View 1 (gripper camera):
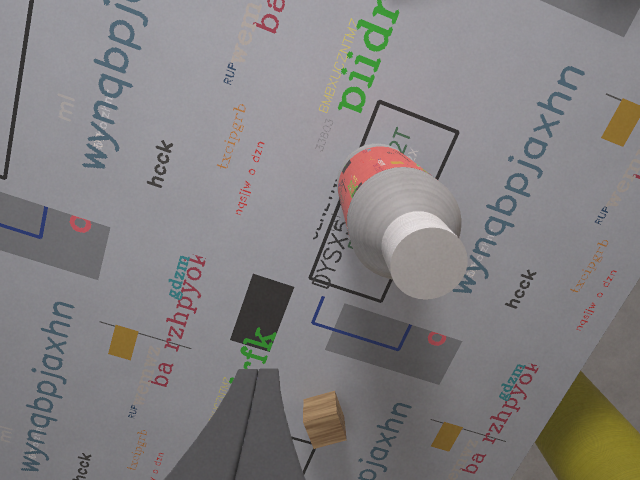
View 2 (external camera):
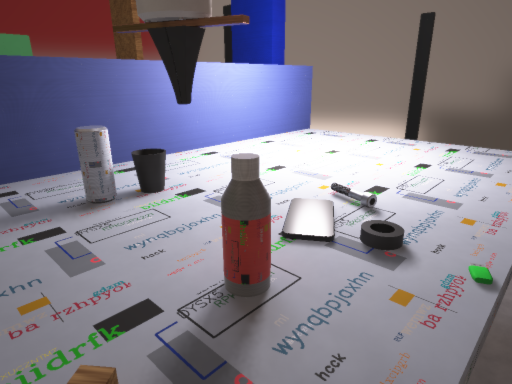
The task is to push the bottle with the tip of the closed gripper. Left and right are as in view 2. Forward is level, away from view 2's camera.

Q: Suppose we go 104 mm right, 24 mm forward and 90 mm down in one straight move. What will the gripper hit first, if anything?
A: Nothing
